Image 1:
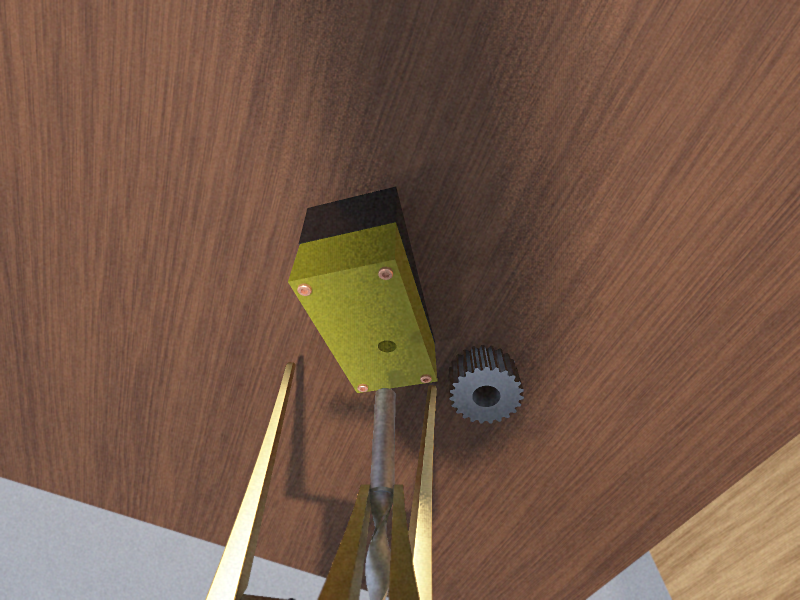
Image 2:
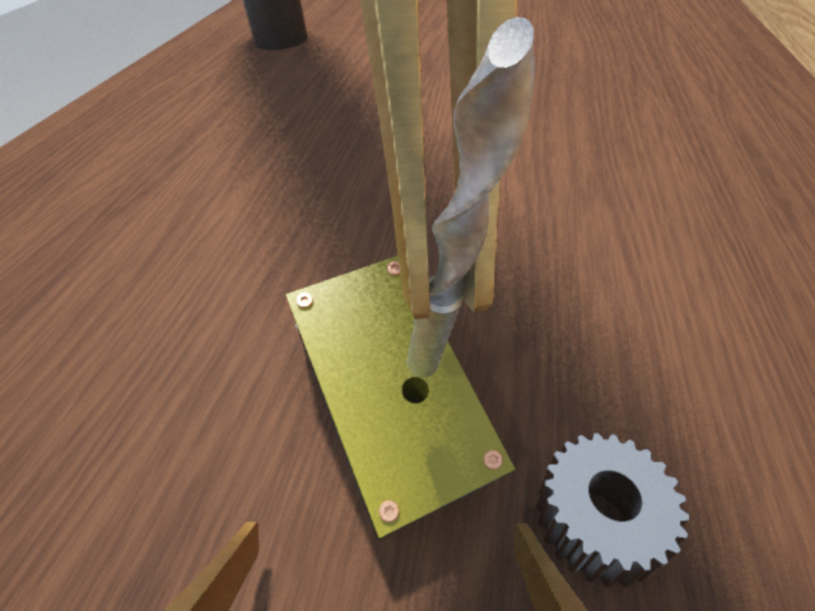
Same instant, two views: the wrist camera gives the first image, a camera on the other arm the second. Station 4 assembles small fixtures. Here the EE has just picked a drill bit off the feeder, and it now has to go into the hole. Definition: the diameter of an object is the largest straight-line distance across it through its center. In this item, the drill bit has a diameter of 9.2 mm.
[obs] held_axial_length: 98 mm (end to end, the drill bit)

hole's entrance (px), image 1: [387, 346]
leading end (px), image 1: [385, 392]
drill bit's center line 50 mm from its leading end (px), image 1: [381, 511]
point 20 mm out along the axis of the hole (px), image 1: [386, 379]
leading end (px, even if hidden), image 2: [422, 363]
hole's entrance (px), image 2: [415, 390]
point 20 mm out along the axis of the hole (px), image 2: [420, 371]
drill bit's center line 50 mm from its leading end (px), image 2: [446, 276]
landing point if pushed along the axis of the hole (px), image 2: [415, 390]
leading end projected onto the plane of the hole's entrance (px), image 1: [387, 346]
